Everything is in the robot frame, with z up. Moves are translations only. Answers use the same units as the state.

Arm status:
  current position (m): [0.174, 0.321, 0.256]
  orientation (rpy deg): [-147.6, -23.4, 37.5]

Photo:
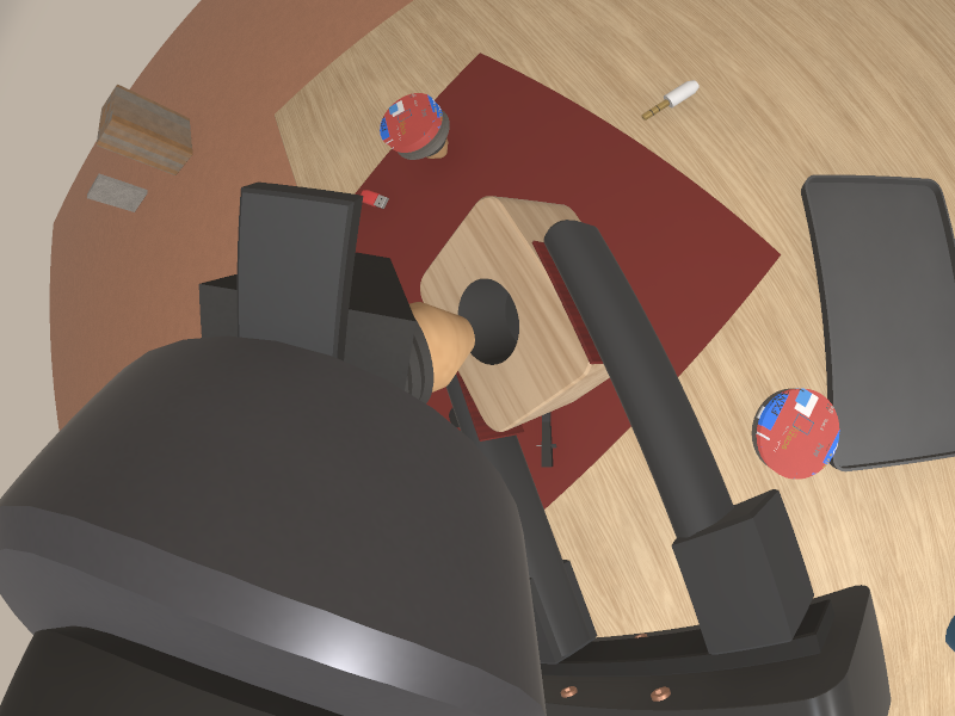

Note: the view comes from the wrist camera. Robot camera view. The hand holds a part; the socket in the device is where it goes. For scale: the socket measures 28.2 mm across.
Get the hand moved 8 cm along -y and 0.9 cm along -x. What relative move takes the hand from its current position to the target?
[-0.009, -0.080, 0.000]
